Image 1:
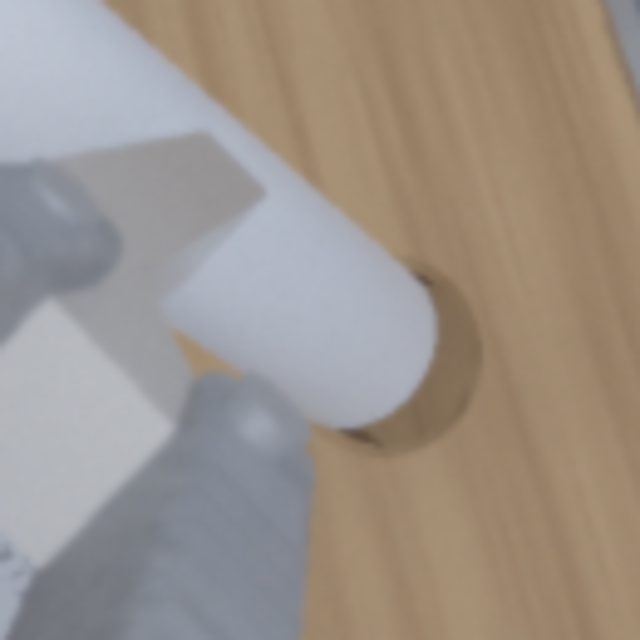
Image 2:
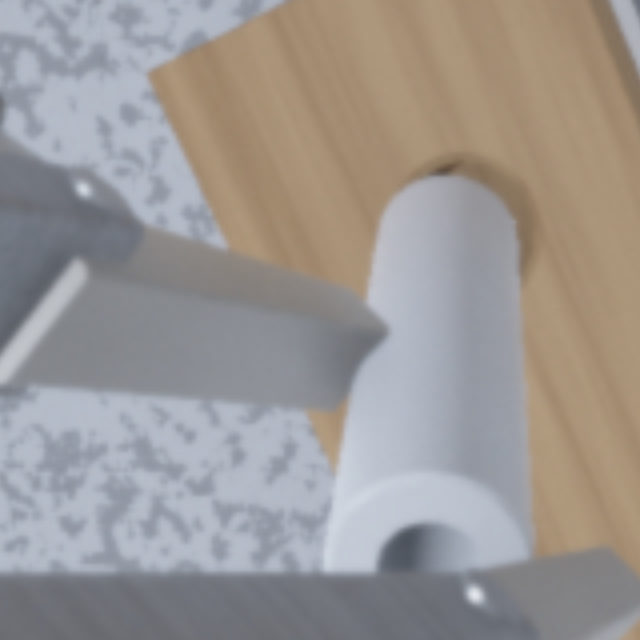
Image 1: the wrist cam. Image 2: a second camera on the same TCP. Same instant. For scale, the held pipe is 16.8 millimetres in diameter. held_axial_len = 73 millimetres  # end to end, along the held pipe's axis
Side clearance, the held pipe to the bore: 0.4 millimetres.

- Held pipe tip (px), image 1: (355, 343)
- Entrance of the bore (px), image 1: (381, 354)
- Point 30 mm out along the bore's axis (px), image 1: (286, 320)
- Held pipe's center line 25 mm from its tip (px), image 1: (218, 235)
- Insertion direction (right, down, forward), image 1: [0.36, 0.22, 0.91]
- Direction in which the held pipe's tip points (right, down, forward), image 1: [0.53, 0.46, 0.71]
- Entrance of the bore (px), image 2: (465, 233)
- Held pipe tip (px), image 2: (447, 242)
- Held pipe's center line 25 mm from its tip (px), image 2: (443, 324)
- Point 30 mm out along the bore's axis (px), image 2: (390, 261)
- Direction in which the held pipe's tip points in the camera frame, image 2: [-0.07, -0.51, 0.86]
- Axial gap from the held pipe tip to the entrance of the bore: 8.7 mm
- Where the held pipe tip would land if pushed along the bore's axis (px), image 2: (466, 235)
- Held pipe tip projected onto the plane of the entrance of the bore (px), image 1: (379, 351)
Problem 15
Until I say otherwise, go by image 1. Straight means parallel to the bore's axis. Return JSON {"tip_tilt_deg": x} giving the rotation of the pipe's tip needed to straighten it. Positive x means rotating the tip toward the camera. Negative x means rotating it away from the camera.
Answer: {"tip_tilt_deg": -17}
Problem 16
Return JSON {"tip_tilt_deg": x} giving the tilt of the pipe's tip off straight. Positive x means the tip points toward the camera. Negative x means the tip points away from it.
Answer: {"tip_tilt_deg": 17}
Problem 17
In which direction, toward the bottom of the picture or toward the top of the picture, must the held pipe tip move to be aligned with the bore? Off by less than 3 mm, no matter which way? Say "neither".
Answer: neither
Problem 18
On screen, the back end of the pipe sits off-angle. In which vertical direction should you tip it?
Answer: Down
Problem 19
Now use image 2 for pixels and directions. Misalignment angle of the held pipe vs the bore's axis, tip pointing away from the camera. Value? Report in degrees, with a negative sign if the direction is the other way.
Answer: +9
